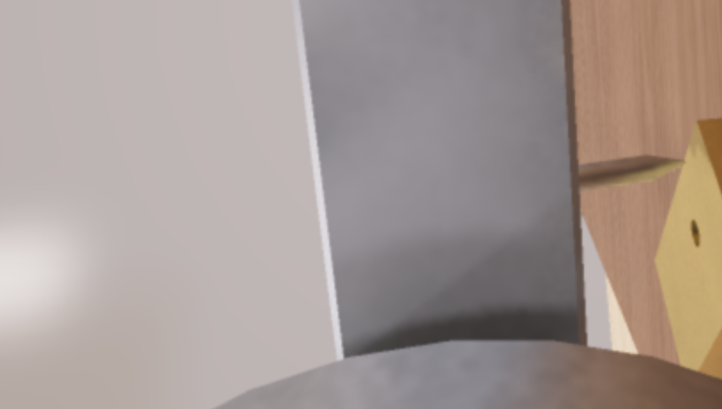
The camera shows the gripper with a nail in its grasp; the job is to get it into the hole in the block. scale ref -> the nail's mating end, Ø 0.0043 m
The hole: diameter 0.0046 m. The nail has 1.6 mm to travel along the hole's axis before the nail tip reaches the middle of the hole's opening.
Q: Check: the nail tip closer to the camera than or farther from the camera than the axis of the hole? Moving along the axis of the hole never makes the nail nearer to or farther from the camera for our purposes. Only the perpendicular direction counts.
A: Closer
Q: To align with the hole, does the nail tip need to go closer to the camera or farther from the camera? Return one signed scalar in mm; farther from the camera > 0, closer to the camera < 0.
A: +6.5
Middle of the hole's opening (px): [695, 233]
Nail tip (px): [685, 162]
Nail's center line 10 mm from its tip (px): [627, 170]
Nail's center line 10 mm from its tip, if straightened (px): [626, 168]
